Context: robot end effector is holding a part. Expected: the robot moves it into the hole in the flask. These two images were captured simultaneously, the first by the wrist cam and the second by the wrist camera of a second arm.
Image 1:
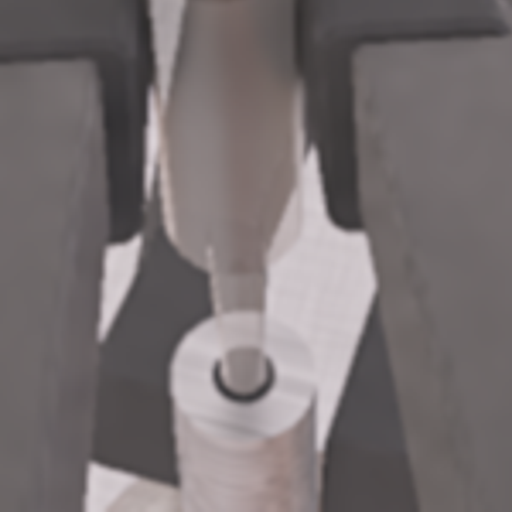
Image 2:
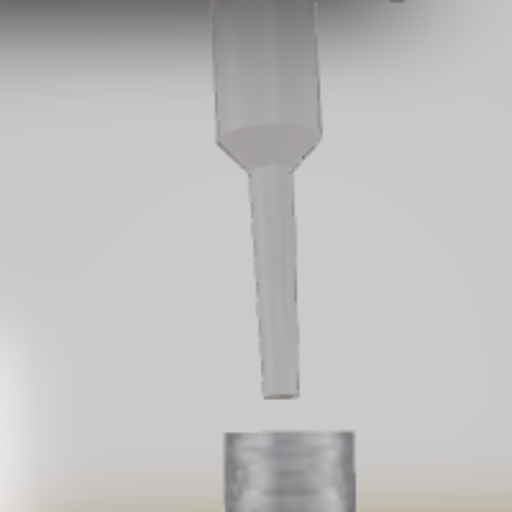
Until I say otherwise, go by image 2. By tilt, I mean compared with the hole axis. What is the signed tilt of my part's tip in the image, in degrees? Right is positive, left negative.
2°
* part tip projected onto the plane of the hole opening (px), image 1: (245, 395)
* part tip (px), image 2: (281, 397)
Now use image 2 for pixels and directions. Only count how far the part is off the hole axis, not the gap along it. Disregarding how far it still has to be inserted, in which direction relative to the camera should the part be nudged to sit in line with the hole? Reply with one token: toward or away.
toward
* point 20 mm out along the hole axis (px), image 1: (236, 223)
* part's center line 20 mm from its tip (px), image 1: (236, 242)
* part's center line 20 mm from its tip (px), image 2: (271, 185)
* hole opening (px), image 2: (289, 431)
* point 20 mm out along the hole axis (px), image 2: (285, 211)
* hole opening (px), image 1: (244, 374)
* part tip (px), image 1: (243, 373)
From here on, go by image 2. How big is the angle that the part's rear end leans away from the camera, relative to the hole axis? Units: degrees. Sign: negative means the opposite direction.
+6
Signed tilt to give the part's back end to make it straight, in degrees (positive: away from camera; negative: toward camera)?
-6°
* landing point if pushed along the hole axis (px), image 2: (282, 432)
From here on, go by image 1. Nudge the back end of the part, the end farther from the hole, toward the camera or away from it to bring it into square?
Away from it
